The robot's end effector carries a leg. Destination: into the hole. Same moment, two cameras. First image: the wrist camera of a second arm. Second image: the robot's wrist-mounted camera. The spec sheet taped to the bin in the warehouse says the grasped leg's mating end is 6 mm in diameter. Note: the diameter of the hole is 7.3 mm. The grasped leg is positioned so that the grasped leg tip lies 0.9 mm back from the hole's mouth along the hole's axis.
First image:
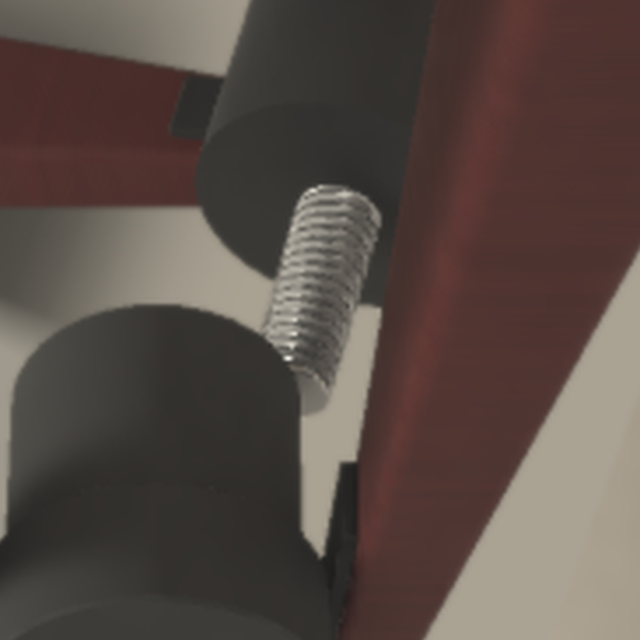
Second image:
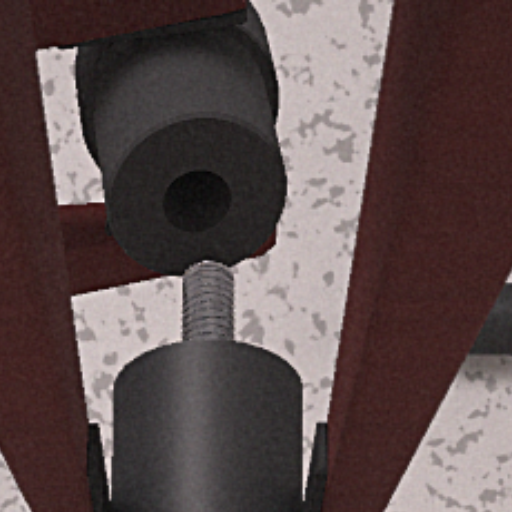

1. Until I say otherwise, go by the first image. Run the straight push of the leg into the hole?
No. Swing the leg's rear end 15° left and 9° to the far side, pivoting on its tip. Shift the leg 9 mm left. Then guide it straight in.
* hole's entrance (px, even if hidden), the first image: (155, 406)
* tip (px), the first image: (287, 392)
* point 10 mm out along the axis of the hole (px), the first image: (156, 292)
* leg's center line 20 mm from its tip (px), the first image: (359, 143)
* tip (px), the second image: (208, 276)
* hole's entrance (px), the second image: (197, 201)
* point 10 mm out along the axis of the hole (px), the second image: (208, 264)
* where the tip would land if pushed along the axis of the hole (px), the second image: (207, 271)
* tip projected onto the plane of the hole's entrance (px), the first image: (287, 403)
